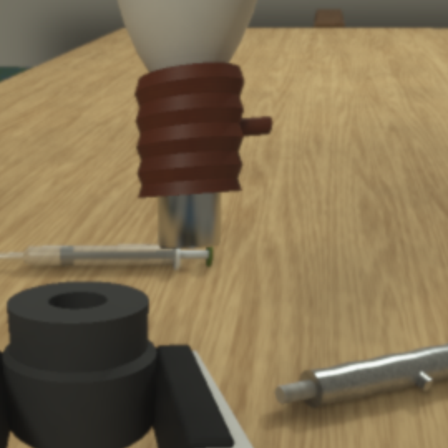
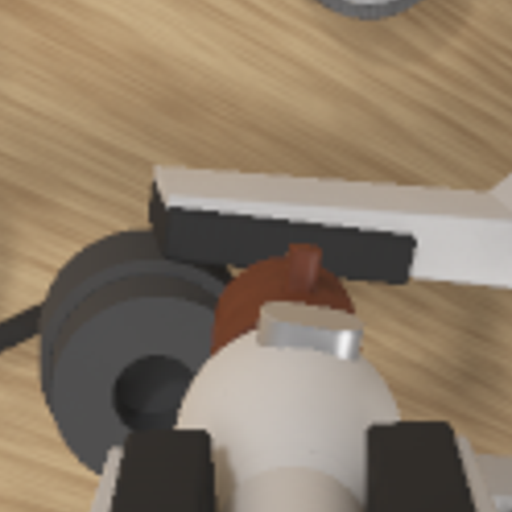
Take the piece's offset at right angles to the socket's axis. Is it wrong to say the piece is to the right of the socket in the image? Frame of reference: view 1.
No
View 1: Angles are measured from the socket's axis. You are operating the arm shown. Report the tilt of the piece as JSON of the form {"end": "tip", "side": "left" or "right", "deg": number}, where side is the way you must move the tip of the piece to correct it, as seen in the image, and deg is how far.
{"end": "tip", "side": "left", "deg": 3}
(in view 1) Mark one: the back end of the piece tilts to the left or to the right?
left
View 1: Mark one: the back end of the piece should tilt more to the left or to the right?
right
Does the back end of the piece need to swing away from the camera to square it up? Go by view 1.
No
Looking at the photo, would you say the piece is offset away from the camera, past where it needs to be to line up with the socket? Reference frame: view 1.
No
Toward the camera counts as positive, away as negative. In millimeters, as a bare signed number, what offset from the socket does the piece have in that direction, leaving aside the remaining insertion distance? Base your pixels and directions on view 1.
9.3
